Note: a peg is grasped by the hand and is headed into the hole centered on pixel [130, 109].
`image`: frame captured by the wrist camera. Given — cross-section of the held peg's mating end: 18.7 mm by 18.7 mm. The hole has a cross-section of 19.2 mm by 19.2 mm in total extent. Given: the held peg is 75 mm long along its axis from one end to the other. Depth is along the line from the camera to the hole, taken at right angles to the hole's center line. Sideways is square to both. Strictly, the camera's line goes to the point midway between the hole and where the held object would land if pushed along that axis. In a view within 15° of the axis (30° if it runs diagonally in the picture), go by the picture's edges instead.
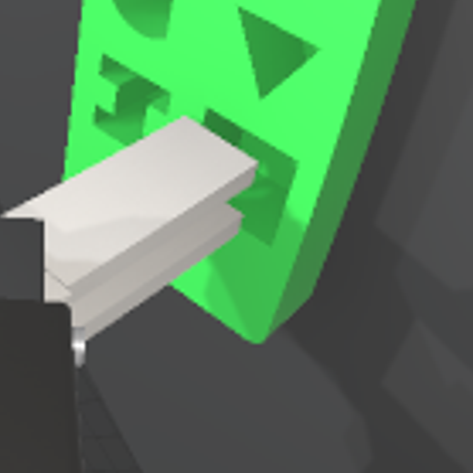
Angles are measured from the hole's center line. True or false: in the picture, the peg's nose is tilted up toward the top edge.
False
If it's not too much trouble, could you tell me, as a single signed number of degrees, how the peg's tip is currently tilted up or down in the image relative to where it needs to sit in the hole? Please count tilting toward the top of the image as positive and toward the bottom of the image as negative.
-2°
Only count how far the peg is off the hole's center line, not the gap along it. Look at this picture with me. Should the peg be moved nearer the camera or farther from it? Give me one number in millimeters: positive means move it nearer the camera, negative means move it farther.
-13 mm
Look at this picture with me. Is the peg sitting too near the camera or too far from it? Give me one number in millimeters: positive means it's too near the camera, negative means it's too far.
+13 mm
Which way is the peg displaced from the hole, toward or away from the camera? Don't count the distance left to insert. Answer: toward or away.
toward
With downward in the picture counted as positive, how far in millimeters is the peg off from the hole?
+20 mm
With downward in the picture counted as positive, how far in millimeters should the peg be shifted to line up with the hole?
-20 mm
